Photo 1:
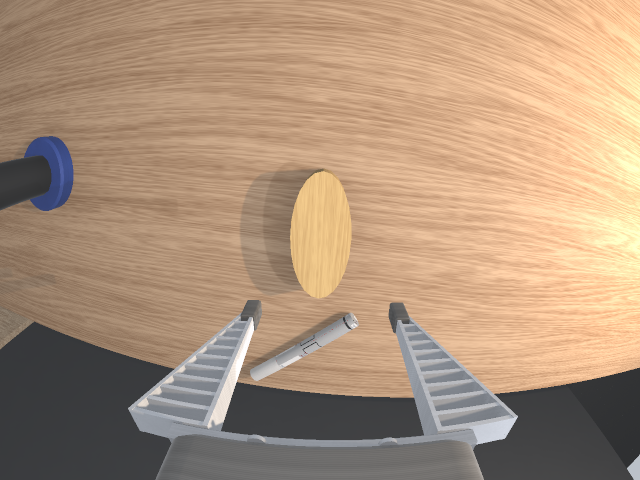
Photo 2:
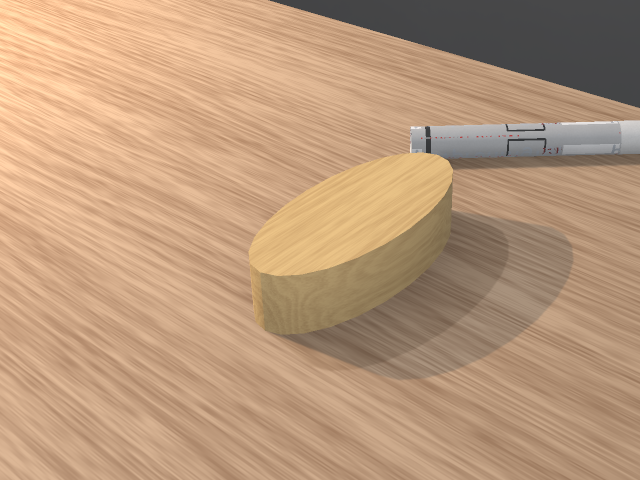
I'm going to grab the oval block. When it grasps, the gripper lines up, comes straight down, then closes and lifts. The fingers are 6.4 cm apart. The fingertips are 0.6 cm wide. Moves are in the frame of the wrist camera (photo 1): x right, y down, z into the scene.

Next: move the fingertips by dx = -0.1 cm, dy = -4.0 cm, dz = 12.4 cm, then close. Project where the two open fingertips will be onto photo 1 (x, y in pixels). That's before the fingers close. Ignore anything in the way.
(286, 233) and (358, 234)

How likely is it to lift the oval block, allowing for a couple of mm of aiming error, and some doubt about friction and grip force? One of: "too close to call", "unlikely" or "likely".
likely

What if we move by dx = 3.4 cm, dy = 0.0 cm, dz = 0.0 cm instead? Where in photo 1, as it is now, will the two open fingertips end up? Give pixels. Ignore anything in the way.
(328, 308) and (449, 306)

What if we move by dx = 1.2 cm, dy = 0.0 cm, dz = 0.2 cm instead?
(285, 307) and (410, 308)

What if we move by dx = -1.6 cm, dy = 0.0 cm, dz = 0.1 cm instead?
(231, 305) and (356, 310)

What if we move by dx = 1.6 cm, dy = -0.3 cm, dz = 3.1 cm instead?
(297, 292) and (403, 292)

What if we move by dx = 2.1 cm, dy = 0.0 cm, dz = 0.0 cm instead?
(303, 308) and (428, 308)

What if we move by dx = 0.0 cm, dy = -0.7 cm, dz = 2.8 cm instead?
(270, 285) and (378, 287)

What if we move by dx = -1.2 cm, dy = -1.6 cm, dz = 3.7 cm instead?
(253, 269) and (356, 271)

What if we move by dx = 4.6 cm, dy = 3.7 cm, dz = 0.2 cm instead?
(352, 373) and (463, 367)
